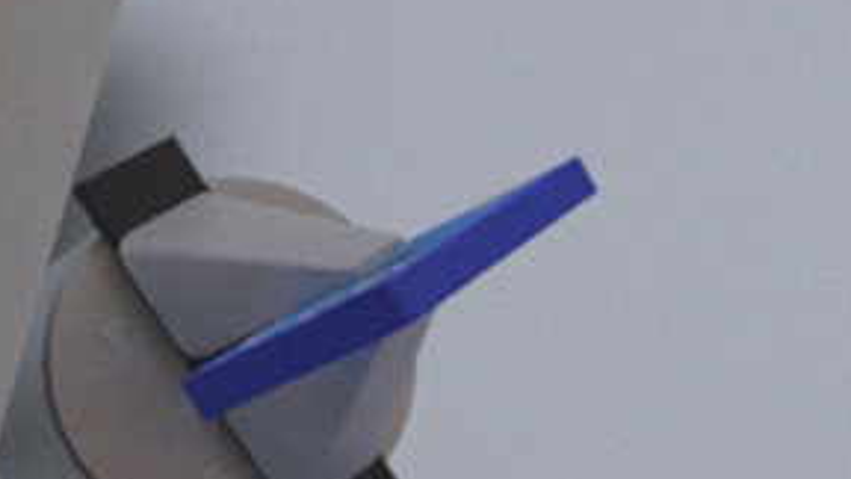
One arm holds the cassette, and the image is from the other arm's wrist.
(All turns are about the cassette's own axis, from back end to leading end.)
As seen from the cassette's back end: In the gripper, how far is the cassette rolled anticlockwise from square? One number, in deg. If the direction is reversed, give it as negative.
1
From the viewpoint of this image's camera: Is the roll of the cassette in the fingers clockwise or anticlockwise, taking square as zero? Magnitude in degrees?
clockwise, 1 deg
